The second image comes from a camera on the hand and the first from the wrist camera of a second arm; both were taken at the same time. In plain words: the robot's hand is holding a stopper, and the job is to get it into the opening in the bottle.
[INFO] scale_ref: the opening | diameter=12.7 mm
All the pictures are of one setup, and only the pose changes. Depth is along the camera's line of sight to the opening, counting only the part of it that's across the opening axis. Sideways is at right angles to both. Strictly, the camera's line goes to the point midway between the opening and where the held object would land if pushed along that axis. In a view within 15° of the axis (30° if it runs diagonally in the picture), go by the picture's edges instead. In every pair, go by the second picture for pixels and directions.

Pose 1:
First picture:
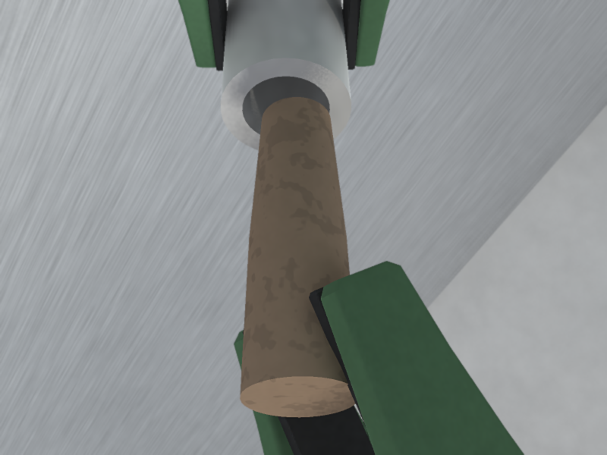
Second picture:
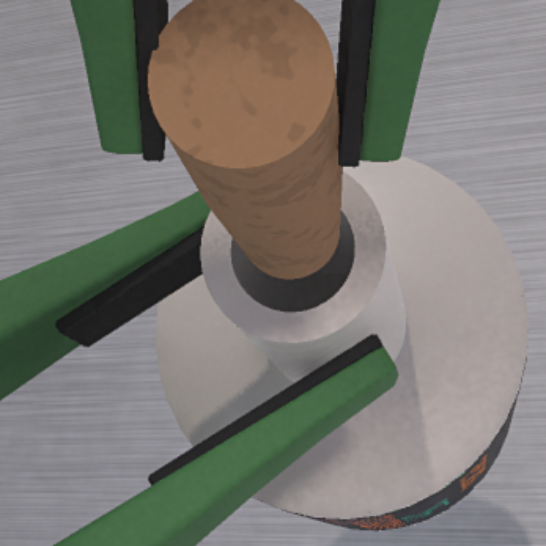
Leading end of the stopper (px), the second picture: [290, 230]

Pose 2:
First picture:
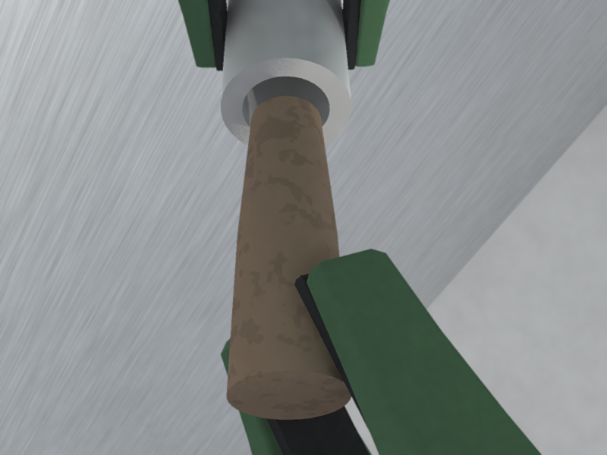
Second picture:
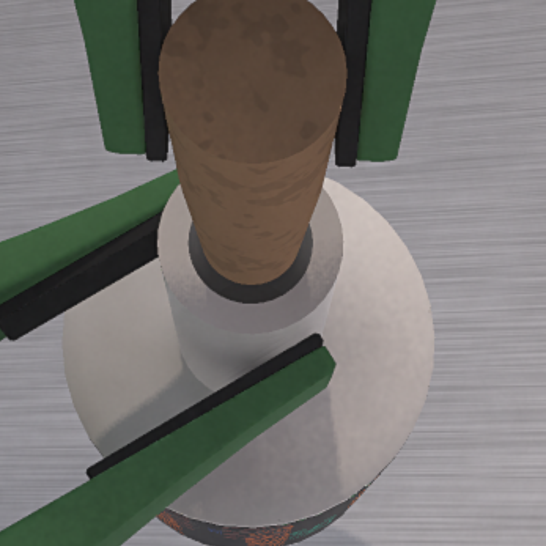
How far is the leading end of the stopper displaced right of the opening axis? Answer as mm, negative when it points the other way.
0.0
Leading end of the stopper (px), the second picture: [250, 235]

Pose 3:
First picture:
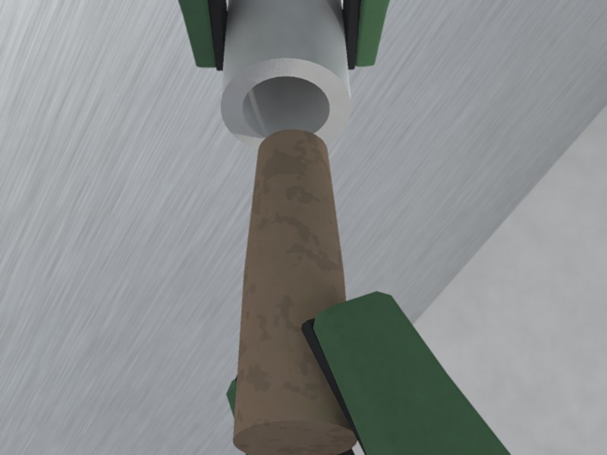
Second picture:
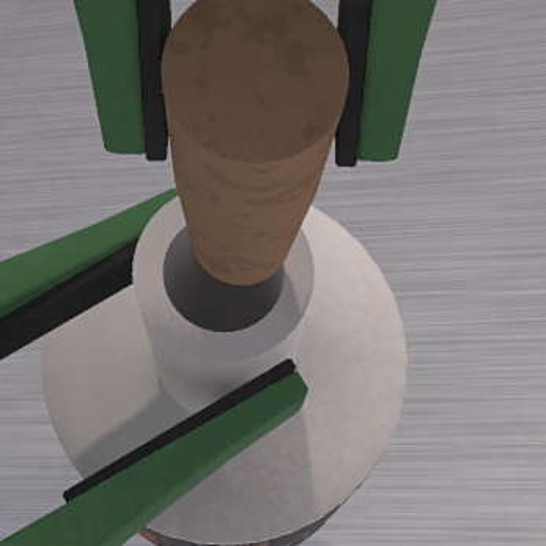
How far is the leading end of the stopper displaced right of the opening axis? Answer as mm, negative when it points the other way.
+1.8
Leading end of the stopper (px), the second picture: [241, 236]

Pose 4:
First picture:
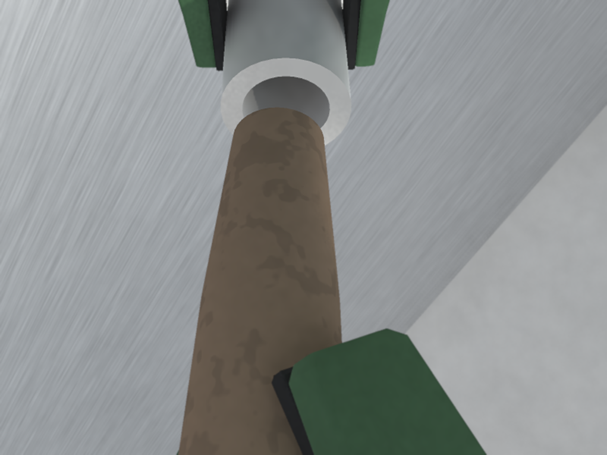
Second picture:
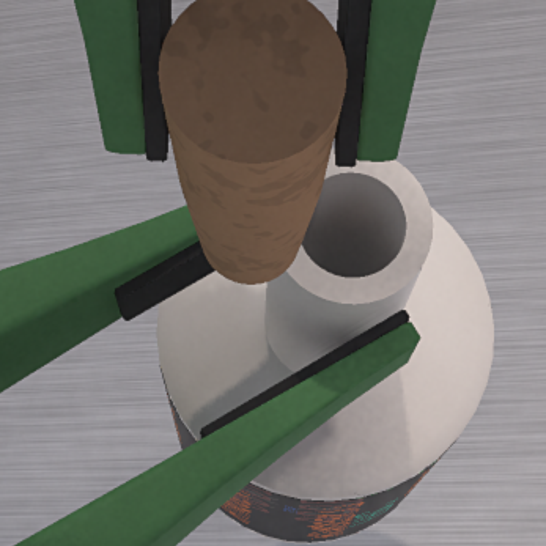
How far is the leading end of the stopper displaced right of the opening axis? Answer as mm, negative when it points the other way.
-10.5
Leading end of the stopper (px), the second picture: [250, 235]

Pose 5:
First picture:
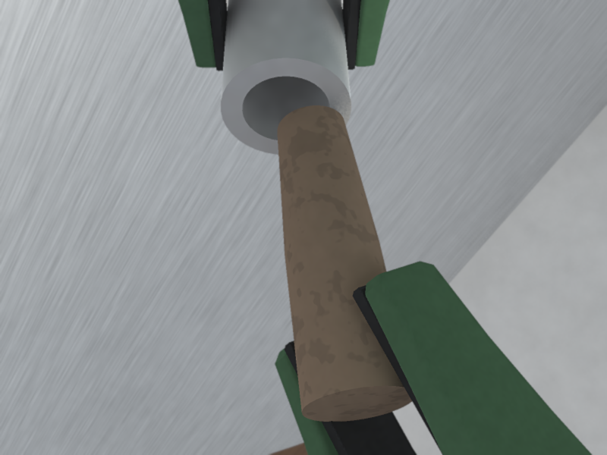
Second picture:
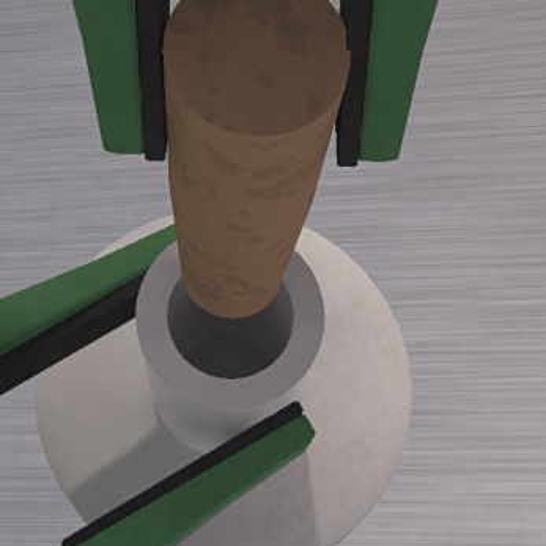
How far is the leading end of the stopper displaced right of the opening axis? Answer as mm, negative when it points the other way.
+0.1
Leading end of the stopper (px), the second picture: [231, 270]

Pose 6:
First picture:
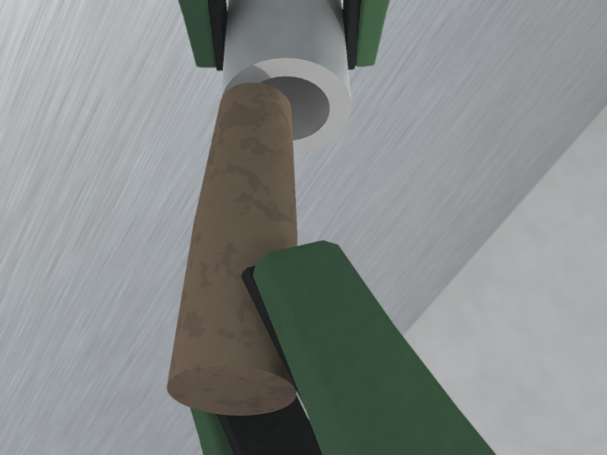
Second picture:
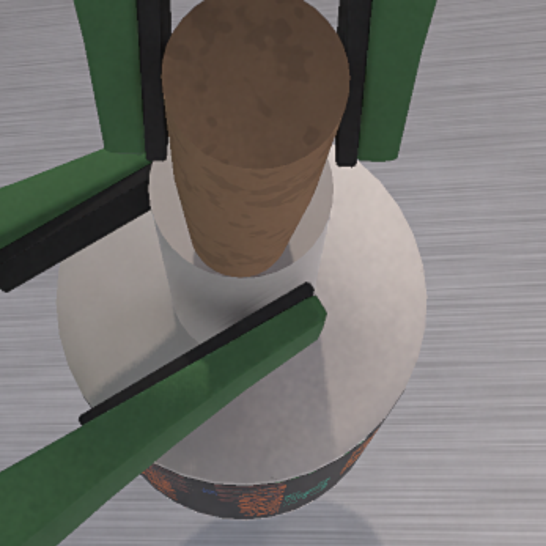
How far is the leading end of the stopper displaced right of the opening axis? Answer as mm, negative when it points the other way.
-0.3
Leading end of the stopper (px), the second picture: [239, 228]
